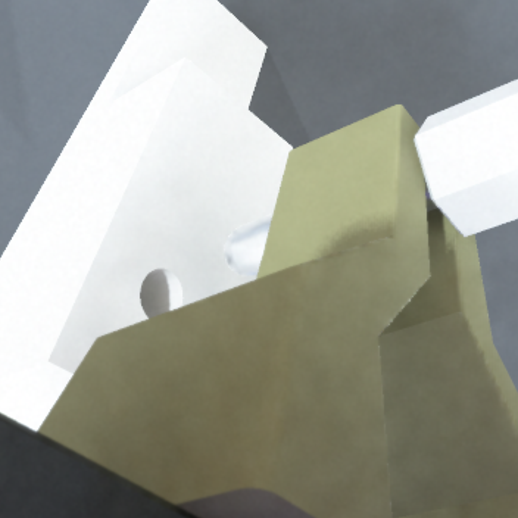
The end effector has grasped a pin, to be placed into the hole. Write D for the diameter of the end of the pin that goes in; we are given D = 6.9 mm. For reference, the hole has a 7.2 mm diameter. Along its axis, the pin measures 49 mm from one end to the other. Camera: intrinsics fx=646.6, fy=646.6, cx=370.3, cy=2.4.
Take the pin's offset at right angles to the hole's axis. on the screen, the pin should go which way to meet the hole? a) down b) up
a
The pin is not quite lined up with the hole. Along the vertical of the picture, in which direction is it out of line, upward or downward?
Upward
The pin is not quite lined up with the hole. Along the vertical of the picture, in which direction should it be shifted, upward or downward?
Downward
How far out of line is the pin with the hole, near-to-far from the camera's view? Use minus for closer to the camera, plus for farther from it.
+6.2 mm
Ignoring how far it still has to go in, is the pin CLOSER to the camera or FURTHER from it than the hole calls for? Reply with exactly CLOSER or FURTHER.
FURTHER
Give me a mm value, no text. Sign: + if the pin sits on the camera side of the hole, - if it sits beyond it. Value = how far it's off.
-6.2
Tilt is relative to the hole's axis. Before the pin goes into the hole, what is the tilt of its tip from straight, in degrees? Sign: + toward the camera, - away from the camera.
+8°
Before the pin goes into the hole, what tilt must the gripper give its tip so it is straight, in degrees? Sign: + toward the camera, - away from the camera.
-8°
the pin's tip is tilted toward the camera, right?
yes
